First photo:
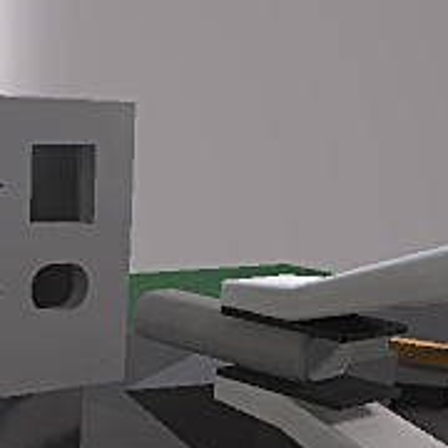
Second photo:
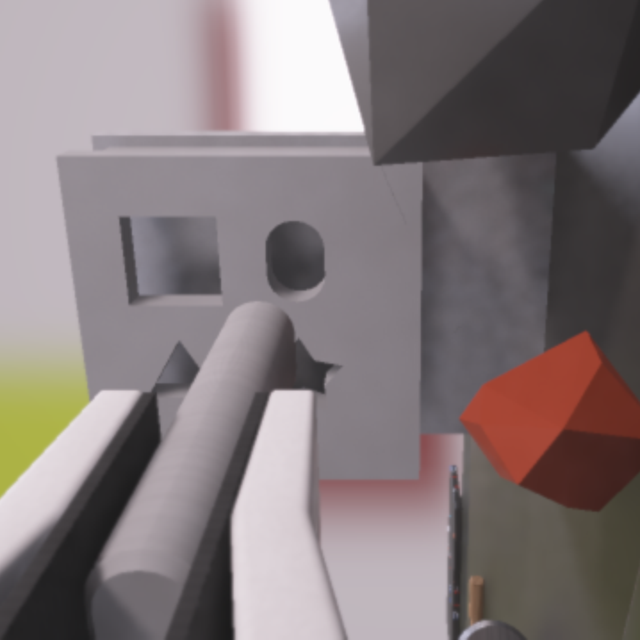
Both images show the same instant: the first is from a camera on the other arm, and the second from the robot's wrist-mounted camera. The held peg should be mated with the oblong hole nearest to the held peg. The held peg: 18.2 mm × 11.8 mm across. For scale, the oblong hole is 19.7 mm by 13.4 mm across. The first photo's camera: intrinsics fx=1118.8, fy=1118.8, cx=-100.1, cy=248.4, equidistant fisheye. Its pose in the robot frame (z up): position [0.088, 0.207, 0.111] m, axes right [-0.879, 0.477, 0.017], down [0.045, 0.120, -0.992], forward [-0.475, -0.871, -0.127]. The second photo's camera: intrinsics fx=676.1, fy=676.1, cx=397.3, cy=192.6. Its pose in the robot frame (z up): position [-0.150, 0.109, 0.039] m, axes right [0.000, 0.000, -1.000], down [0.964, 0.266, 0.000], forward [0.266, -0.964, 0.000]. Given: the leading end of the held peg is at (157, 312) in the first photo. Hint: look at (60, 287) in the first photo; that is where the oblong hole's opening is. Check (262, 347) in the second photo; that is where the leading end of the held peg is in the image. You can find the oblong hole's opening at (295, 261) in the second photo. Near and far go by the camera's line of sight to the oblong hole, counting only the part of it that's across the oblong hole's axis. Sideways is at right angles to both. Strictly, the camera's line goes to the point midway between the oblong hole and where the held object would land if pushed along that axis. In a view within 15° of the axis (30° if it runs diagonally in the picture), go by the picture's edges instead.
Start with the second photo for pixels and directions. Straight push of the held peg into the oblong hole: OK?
Yes. It's lined up and straight, so slide it straight in.
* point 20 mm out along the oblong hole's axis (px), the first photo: (105, 299)
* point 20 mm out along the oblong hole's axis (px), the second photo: (280, 298)
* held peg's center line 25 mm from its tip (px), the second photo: (226, 437)
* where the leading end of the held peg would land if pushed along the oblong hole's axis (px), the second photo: (296, 261)
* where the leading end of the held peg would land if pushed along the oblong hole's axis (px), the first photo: (60, 288)

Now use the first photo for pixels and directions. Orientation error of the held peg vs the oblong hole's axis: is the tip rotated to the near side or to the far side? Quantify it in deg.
0.1° to the far side
